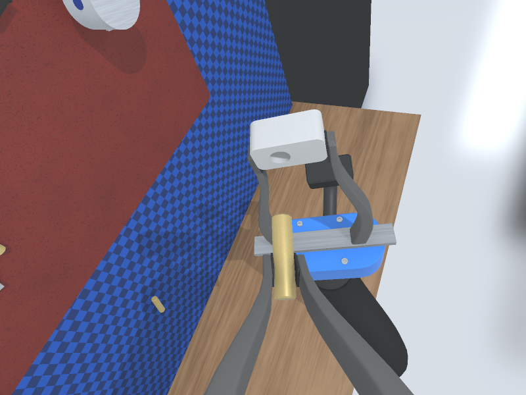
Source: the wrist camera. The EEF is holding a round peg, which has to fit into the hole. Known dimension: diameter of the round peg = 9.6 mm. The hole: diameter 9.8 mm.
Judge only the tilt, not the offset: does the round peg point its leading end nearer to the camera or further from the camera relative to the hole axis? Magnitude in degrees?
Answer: 1° nearer
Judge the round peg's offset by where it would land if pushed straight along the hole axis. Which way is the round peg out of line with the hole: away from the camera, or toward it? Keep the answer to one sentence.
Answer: It is out of line away from the camera.
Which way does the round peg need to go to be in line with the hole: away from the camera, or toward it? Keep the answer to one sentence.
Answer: It needs to go toward the camera.
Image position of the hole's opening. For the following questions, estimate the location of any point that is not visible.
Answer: (280, 157)
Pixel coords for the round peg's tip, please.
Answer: (281, 216)
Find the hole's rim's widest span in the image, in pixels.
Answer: 21
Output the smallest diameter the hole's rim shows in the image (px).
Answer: 11
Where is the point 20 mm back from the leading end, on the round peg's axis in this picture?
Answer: (283, 258)
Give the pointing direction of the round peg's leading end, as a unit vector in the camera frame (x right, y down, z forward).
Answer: [-0.02, -0.91, 0.41]
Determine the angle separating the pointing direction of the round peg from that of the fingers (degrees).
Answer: 48
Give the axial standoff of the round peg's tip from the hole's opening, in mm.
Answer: 22.9
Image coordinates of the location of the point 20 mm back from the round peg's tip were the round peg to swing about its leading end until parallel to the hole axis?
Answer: (283, 257)
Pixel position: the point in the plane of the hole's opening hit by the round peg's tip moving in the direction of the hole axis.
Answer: (280, 175)
